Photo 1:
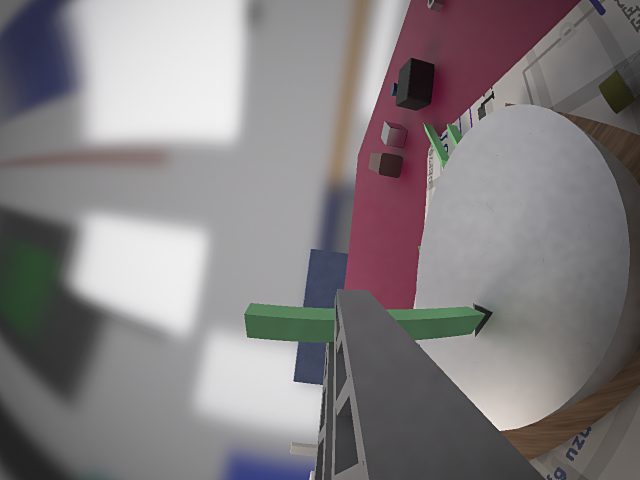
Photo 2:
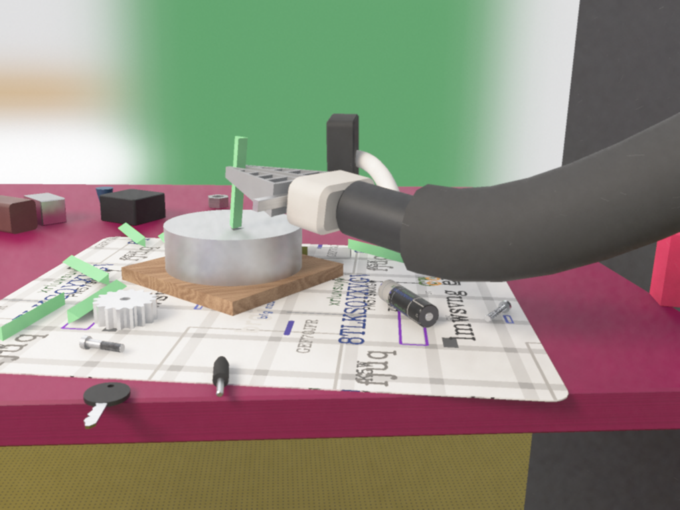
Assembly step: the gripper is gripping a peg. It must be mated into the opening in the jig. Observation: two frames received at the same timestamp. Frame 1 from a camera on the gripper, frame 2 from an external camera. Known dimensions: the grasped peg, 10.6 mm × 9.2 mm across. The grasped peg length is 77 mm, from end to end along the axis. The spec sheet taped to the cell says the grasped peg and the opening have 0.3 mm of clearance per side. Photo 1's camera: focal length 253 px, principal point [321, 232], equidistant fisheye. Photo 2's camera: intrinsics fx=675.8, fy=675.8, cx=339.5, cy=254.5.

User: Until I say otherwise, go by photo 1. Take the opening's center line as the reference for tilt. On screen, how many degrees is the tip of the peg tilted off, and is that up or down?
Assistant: 4°, up

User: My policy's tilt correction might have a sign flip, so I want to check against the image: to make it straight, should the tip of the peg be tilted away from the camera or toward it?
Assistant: The tip should be tilted toward the camera.

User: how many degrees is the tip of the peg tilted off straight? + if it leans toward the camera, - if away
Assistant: -5°

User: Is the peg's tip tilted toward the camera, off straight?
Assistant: No.

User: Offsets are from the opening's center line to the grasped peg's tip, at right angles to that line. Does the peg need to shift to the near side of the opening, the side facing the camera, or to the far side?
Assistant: near

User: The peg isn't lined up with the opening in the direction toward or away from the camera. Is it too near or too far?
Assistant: Too far
